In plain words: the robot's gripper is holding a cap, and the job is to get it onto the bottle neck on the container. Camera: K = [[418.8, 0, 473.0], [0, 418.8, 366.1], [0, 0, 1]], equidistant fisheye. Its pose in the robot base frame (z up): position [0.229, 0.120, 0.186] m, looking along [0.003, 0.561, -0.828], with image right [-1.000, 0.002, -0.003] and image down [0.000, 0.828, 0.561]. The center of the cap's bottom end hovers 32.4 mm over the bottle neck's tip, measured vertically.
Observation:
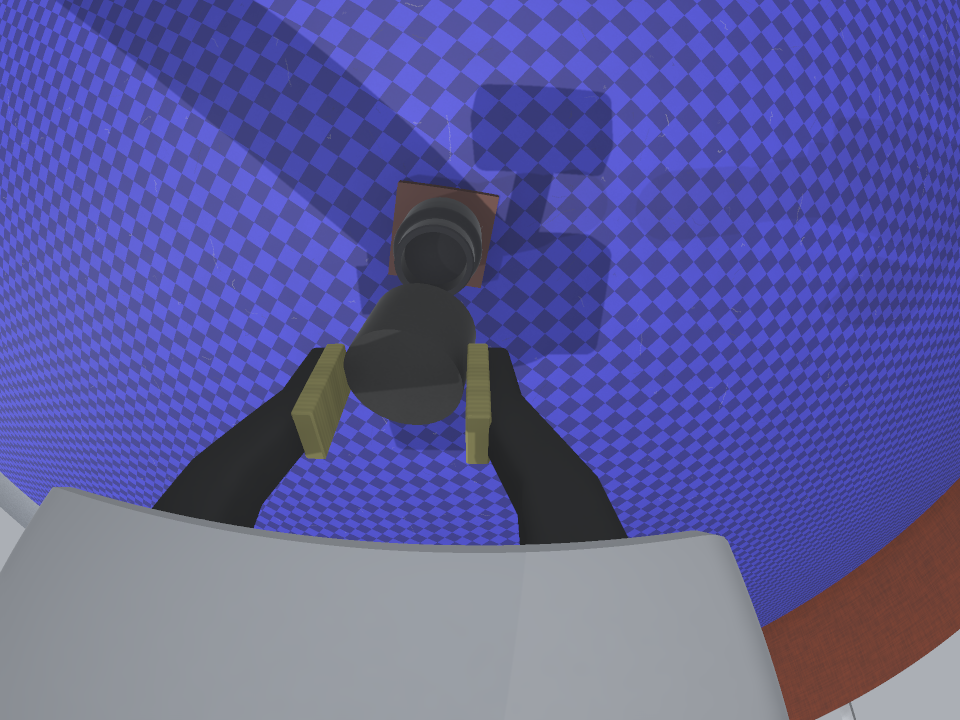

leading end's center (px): (423, 330)
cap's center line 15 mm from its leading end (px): (410, 359)
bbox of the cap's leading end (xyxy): [373, 282, 476, 371]
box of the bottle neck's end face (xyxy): [395, 226, 472, 298]
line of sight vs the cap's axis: 37 degrees
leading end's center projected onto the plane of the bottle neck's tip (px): (432, 288)

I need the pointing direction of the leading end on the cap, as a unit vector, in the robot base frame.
[-0.14, -0.08, -0.99]

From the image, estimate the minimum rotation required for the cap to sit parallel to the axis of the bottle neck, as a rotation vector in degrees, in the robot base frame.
[5, -8, 0]

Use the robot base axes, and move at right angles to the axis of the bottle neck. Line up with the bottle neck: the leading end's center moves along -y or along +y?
-y

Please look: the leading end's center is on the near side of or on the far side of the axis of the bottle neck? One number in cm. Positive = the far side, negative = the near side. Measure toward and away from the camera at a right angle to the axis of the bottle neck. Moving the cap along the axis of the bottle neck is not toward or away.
0.98

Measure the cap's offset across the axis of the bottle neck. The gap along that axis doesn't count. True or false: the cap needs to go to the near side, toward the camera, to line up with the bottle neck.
True

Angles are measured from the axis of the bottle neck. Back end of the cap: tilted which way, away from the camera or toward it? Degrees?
Away from the camera, 7°

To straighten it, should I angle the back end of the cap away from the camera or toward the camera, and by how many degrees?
Toward the camera, 7 degrees
